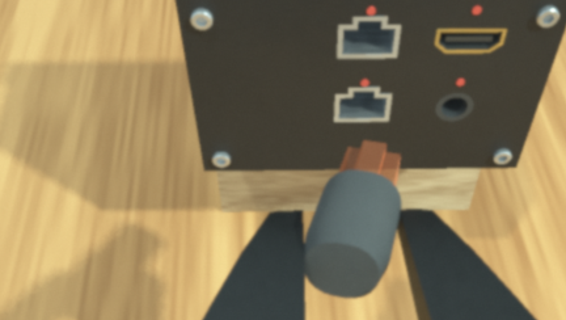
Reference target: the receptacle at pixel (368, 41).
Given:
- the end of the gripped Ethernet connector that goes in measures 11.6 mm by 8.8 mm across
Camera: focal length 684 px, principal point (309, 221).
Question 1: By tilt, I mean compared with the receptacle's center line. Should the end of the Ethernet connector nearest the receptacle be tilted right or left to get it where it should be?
left
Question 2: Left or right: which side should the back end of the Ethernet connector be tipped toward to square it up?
Right
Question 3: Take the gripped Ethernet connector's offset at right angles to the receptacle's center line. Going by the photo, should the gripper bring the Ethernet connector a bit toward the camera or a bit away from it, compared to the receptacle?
A bit toward the camera, 10.2 mm.
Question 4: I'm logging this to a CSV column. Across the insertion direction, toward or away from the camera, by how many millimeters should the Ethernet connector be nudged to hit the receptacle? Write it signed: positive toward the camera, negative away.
10.2
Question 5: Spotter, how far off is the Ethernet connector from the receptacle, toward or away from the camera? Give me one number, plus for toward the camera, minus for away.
-10.2 mm
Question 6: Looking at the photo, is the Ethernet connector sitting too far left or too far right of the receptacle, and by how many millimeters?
Too far left, 2.0 mm
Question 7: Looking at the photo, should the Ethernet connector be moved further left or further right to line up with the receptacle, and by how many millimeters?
Further right, 2.0 mm
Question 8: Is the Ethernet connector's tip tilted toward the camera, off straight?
No.
